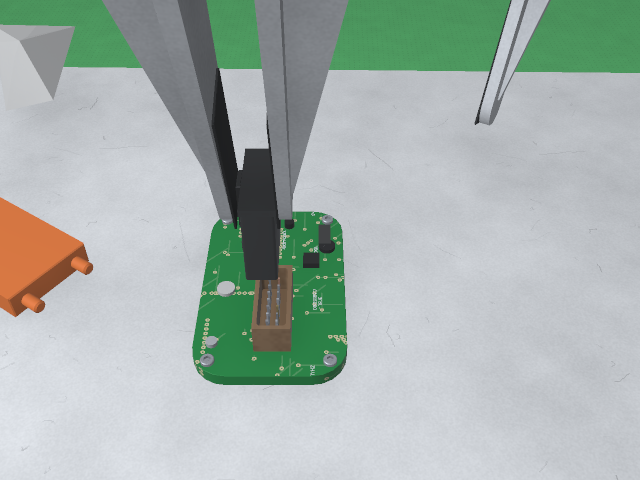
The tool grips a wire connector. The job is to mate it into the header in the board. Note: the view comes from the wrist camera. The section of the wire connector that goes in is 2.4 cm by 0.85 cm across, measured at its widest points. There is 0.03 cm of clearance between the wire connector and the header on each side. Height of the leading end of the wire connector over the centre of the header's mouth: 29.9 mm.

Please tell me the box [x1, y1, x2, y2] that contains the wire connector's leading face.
[245, 220, 281, 280]
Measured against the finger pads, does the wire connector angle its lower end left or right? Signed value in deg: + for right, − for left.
0.0
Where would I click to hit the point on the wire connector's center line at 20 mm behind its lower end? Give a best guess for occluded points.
(260, 193)
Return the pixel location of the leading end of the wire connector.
(264, 249)
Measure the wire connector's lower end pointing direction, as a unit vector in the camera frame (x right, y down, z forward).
[0.00, 0.74, 0.67]
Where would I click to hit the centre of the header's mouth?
(272, 295)
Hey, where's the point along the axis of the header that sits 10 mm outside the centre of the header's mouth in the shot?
(271, 273)
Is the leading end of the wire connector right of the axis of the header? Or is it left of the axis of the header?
Left
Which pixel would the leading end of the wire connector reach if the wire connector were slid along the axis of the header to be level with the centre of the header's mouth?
(269, 319)
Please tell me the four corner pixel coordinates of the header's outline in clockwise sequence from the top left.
(260, 268), (288, 268), (285, 325), (256, 325)
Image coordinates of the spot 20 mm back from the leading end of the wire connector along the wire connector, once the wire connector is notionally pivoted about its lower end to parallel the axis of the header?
(260, 193)
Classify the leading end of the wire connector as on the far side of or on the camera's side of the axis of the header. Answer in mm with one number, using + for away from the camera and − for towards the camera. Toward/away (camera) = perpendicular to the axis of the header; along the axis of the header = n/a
-9.9
